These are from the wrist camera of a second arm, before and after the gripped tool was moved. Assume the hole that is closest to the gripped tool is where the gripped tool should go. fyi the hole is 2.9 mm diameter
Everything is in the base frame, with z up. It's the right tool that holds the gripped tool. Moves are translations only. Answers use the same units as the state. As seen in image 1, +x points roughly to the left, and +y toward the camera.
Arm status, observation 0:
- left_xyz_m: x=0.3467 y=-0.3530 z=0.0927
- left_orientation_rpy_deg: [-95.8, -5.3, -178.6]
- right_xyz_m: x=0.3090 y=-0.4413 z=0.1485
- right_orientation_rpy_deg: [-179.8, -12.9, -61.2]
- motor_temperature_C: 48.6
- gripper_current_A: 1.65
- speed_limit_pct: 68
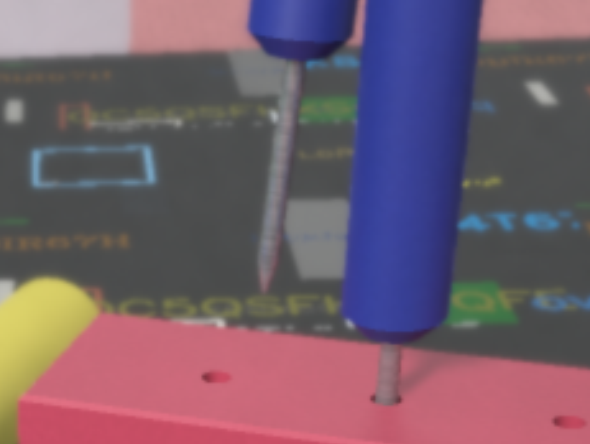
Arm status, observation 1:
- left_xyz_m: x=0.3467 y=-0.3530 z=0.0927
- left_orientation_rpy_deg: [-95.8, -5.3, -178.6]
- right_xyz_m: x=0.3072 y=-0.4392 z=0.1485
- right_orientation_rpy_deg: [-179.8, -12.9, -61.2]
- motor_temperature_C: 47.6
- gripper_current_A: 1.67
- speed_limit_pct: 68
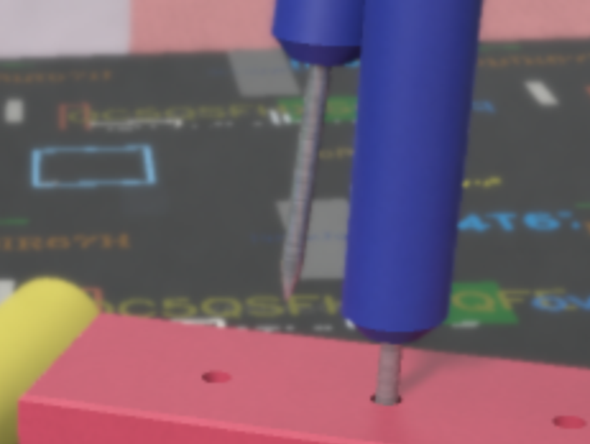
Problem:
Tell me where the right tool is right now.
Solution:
x=0.3072 y=-0.4392 z=0.1485
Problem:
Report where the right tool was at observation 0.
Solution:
x=0.3090 y=-0.4413 z=0.1485
